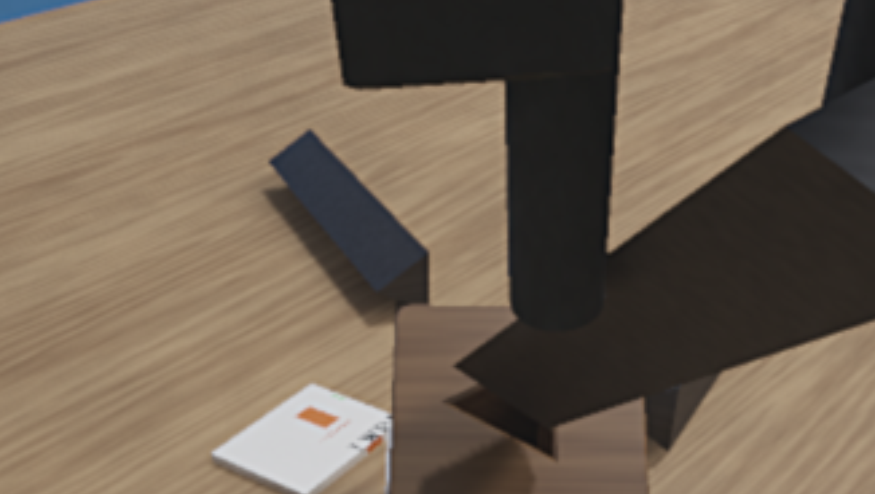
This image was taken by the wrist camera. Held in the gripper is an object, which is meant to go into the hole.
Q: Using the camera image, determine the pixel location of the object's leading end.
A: [517, 369]

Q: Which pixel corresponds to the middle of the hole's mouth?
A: [518, 403]

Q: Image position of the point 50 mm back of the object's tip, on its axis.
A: [665, 287]

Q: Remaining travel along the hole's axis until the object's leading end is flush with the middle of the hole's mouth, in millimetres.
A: 7.8 mm

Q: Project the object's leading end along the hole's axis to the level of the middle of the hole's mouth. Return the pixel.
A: [514, 399]

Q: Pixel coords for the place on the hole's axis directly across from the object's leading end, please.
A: [521, 373]

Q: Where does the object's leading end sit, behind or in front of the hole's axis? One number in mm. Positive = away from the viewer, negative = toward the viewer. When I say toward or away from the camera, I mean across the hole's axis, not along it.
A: 0.6

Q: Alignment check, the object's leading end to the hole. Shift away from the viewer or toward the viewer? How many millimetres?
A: toward, 0.6 mm

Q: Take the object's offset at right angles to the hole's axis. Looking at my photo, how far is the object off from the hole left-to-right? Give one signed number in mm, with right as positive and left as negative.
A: -0.6 mm

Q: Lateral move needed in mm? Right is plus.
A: 0.6 mm

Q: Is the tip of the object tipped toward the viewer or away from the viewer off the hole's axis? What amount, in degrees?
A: away, 21.1°

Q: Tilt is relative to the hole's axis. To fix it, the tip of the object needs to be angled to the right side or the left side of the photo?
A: It needs to be angled to the right side.
